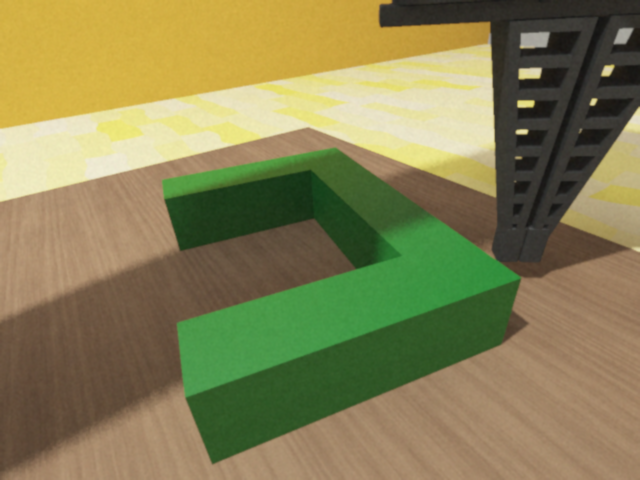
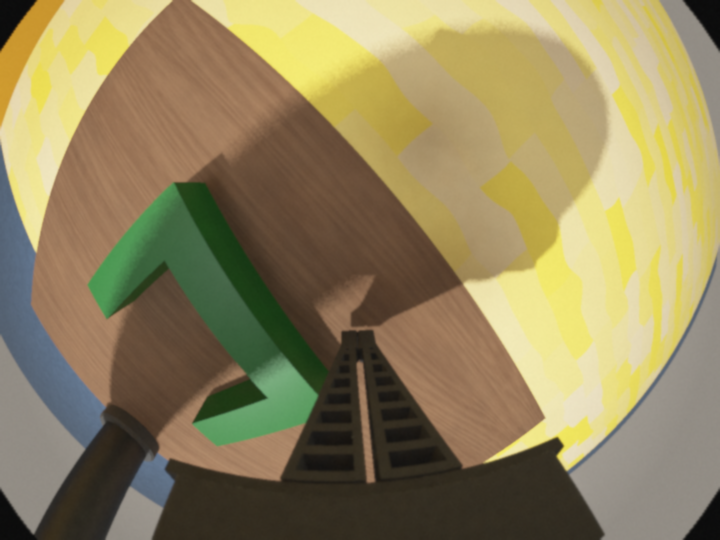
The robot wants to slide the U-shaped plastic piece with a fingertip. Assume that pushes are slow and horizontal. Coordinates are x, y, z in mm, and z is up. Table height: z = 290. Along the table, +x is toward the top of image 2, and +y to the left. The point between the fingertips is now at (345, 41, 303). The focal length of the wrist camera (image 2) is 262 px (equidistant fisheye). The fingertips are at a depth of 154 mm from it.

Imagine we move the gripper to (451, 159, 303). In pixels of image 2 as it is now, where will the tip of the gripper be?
(159, 171)

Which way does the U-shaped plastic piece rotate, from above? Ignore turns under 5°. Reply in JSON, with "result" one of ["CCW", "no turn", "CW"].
{"result": "CCW"}
